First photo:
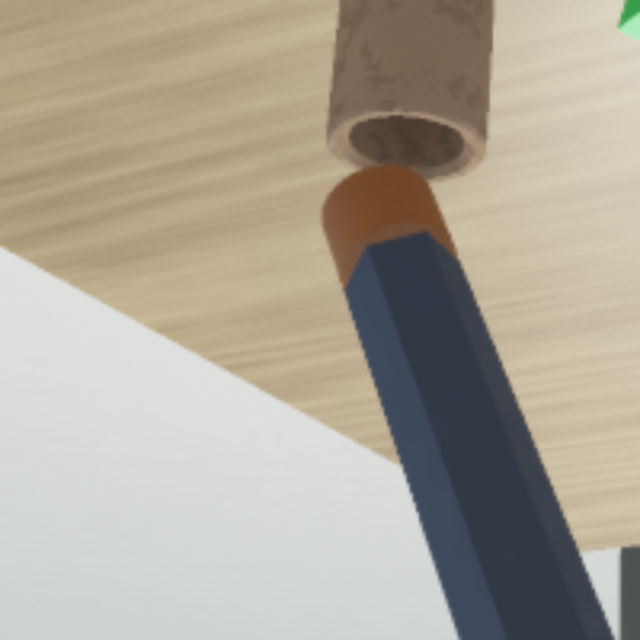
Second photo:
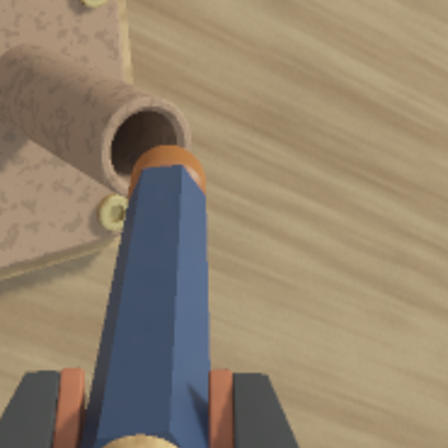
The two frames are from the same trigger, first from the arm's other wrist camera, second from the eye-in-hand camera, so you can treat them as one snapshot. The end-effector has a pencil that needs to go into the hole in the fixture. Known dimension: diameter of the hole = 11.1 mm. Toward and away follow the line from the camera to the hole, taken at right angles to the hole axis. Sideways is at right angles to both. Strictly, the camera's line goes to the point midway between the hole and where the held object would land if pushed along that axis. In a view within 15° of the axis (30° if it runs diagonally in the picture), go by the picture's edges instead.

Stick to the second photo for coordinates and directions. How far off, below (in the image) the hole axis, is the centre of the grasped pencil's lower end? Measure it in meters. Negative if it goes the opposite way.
0.0025
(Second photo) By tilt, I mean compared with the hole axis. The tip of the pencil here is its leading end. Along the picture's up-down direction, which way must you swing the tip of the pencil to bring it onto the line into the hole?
Downward
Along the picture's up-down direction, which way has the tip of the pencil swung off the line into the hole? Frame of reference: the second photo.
Upward
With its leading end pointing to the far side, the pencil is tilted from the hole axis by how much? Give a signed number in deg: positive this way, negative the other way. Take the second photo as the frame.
27
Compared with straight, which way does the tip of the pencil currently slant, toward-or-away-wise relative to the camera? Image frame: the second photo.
Away from the camera
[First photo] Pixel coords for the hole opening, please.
[406, 149]
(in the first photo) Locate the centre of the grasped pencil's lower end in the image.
[375, 203]
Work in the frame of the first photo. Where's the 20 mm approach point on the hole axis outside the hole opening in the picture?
[391, 340]
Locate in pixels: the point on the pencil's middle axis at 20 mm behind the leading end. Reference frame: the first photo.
[428, 347]
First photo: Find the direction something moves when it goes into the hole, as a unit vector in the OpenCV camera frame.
[-0.01, -0.89, 0.45]
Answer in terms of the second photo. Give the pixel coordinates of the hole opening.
[146, 149]
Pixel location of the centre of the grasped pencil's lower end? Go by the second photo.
[168, 180]
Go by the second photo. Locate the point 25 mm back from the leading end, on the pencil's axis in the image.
[163, 231]
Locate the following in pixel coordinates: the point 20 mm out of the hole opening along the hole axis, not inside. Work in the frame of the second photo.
[214, 185]
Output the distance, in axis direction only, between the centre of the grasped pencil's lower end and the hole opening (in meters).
0.0069
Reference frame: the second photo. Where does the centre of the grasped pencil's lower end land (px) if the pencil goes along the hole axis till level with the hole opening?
[146, 168]
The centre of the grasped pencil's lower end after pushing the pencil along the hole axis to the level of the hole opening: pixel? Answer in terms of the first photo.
[381, 139]
